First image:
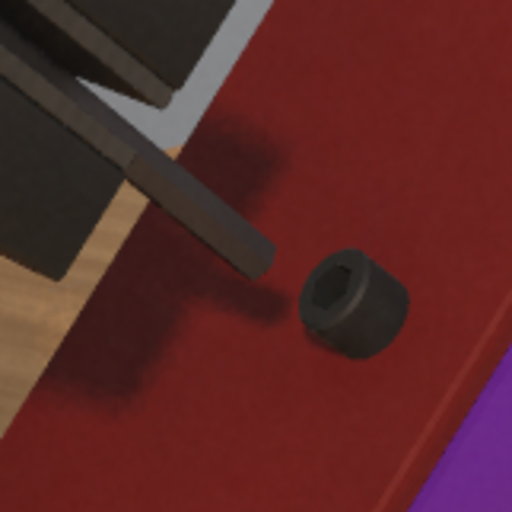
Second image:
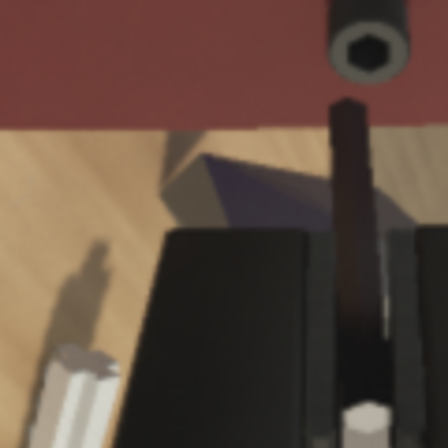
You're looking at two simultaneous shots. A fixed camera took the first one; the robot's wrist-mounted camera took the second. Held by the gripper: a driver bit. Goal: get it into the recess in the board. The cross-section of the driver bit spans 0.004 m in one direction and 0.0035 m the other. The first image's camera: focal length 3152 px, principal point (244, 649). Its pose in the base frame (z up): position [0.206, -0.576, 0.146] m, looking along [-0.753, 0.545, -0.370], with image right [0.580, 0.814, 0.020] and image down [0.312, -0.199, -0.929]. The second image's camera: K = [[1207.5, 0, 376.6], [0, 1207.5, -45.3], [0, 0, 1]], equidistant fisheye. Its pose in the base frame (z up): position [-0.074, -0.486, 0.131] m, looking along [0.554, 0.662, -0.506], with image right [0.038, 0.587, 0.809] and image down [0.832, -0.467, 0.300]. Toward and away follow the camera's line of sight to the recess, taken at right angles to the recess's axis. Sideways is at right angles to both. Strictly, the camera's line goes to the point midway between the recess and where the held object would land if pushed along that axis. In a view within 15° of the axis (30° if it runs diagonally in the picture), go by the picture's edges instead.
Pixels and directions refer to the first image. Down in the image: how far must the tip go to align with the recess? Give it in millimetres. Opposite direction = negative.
-2.0
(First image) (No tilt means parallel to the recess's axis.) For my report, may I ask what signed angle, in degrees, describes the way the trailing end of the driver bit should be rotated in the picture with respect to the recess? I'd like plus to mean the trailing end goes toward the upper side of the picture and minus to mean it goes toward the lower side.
-2°
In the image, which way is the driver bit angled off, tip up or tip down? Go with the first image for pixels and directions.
Tip down
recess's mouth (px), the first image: (330, 286)
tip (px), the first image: (260, 262)
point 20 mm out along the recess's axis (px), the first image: (175, 166)
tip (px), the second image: (347, 112)
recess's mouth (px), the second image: (369, 53)
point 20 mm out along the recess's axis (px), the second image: (374, 197)
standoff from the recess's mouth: 8.0 mm
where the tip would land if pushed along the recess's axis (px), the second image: (346, 59)
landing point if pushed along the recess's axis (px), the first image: (321, 309)
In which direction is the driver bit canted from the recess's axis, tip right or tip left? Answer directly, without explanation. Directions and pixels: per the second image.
left
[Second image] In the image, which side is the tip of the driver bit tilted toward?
Left
